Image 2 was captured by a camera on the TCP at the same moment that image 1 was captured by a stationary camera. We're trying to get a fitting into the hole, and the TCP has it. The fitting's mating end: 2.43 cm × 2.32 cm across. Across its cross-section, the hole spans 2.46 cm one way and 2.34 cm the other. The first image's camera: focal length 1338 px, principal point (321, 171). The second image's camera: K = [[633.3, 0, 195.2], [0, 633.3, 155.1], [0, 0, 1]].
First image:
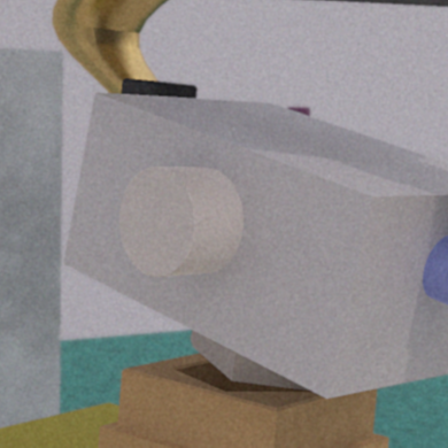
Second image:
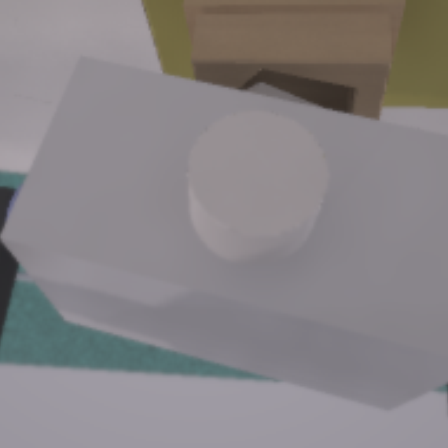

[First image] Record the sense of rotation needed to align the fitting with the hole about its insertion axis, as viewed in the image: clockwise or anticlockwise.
anticlockwise

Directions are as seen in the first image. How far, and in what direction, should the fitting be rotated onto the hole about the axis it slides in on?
6.8 degrees counterclockwise

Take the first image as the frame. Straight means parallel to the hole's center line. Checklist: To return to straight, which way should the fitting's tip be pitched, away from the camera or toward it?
The tip should be pitched 5.9° toward the camera.

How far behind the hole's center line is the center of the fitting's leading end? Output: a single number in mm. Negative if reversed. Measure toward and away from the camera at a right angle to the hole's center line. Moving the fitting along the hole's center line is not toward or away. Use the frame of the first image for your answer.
-0.7
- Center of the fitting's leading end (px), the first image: (265, 363)
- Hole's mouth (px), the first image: (252, 374)
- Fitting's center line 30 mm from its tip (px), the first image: (303, 186)
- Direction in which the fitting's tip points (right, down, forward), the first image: [-0.21, 0.96, 0.17]
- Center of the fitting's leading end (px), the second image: (277, 125)
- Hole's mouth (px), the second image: (288, 113)
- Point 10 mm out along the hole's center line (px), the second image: (286, 164)
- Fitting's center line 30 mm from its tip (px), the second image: (236, 290)
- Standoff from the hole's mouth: 2.1 mm
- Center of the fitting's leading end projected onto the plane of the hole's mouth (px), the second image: (277, 115)
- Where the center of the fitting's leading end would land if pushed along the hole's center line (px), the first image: (264, 376)
